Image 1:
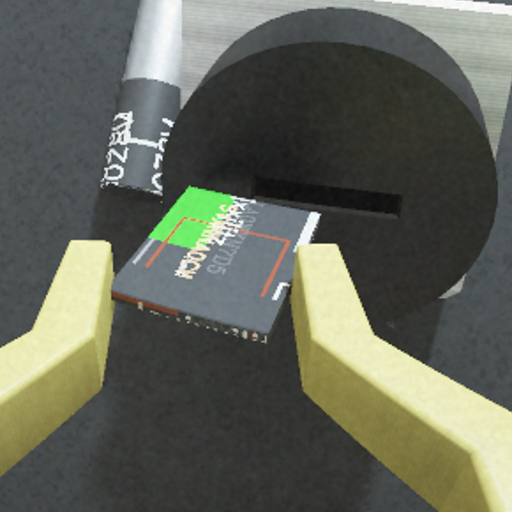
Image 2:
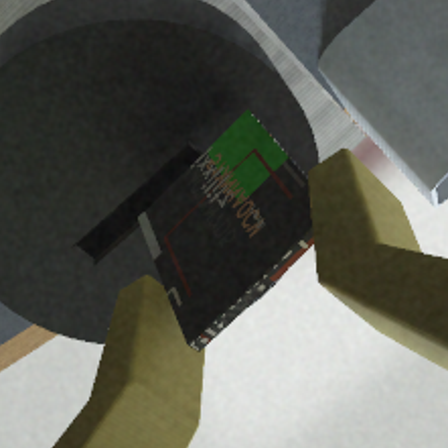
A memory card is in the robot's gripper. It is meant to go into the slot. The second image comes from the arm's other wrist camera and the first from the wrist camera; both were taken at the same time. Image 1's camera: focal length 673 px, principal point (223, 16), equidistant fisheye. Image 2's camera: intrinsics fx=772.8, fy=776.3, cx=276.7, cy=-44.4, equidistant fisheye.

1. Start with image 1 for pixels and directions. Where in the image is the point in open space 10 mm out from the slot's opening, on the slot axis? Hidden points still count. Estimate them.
(319, 230)
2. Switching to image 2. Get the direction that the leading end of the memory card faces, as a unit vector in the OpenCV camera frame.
[-0.34, -0.18, 0.92]
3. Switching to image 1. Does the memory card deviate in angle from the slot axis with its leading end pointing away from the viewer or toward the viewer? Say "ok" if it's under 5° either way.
ok
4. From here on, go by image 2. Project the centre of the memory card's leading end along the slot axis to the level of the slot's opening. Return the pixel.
(192, 154)
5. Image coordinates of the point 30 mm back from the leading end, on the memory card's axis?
(259, 274)
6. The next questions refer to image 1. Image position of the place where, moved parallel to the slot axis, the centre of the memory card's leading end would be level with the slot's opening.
(258, 191)
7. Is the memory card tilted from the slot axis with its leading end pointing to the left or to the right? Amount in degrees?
Right, 6°
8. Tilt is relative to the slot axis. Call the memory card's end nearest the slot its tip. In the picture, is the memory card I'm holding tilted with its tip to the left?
No
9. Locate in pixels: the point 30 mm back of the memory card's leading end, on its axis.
(189, 308)
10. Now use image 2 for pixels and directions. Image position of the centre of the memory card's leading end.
(196, 167)
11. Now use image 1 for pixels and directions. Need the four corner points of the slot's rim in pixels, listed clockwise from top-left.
(255, 178), (399, 197), (396, 216), (254, 197)
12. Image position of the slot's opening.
(325, 198)
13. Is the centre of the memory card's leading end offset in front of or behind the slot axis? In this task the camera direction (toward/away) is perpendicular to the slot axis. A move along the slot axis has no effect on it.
Behind
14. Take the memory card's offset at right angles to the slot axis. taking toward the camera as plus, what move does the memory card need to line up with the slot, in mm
+2.5 mm
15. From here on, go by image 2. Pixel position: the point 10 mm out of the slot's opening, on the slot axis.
(146, 240)
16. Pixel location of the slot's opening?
(140, 206)
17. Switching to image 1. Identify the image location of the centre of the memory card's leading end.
(253, 204)
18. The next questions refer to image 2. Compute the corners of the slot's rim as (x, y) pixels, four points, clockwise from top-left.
(76, 247), (189, 146), (206, 162), (94, 261)
